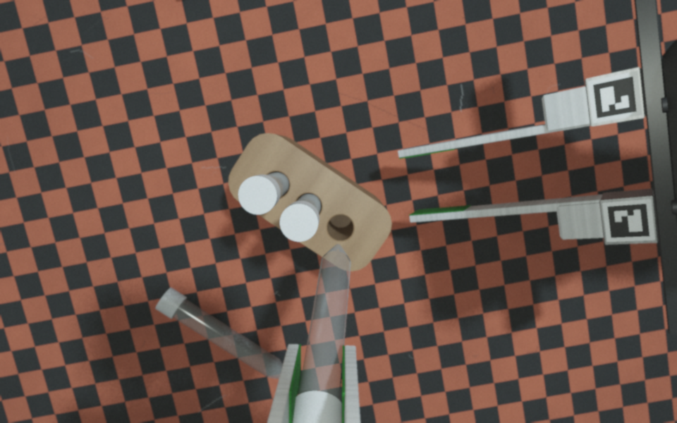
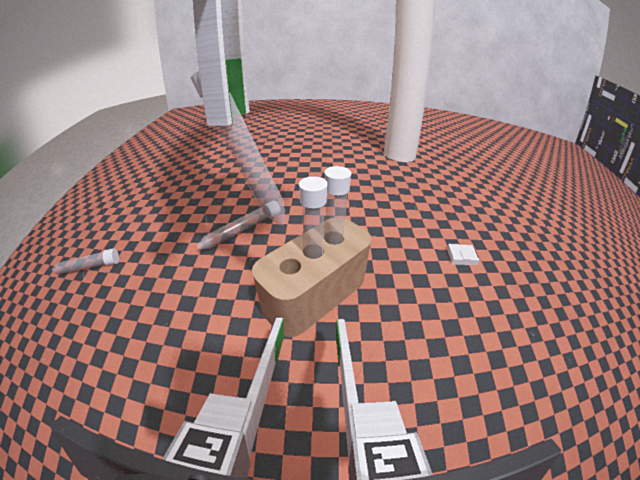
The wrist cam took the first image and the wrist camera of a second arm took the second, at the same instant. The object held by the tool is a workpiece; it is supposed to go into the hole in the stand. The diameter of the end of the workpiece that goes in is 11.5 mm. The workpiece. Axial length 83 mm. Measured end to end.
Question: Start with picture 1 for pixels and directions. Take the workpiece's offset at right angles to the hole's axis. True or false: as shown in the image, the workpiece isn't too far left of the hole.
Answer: False
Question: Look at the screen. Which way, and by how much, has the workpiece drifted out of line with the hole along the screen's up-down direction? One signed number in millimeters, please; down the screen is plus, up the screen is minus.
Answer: +2.6 mm
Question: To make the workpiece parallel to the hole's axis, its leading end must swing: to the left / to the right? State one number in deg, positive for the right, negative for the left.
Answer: -3.8
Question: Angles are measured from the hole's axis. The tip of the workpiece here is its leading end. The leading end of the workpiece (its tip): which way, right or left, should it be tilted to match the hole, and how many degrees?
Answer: Left, 3.8°
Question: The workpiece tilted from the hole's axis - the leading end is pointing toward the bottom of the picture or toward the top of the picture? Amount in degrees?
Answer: up, 24.2°
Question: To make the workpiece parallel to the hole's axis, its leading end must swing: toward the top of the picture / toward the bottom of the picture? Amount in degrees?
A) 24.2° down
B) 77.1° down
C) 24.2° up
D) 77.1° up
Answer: A
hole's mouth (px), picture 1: [340, 228]
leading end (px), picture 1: [337, 246]
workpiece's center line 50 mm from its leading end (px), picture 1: [326, 342]
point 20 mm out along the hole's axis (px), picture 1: [340, 236]
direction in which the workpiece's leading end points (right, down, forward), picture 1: [0.07, -0.53, 0.84]
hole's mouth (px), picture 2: [290, 265]
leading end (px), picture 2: [282, 224]
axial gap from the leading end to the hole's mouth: 29.1 mm
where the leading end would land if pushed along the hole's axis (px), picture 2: [286, 263]
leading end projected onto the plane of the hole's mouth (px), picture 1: [338, 233]
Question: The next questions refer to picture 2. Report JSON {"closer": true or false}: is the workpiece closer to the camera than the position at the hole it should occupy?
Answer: {"closer": false}
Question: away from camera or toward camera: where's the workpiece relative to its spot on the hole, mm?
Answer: away from camera, 1.7 mm
